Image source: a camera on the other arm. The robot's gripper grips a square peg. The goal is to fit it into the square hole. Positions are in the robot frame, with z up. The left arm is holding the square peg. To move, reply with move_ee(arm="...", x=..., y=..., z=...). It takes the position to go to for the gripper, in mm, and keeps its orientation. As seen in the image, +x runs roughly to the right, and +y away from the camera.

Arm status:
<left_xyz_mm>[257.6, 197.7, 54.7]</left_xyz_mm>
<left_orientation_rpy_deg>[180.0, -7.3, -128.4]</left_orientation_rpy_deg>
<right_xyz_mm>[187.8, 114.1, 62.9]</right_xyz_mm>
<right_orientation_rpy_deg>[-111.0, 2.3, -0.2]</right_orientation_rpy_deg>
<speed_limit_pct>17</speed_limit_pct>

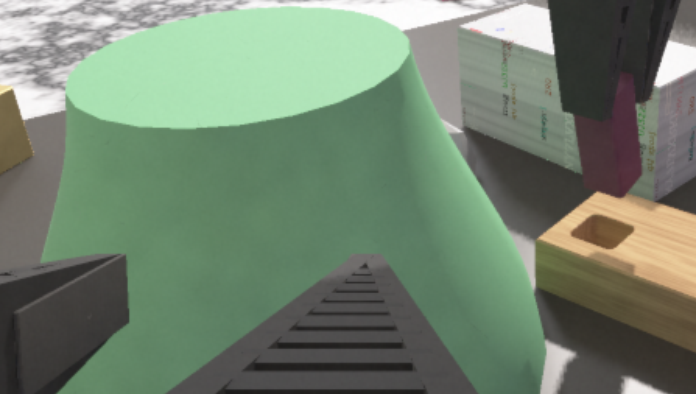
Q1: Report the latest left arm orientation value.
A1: [180.0, -7.3, -128.4]
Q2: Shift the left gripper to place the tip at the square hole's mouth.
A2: move_ee(arm="left", x=254.8, y=195.3, z=40.0)
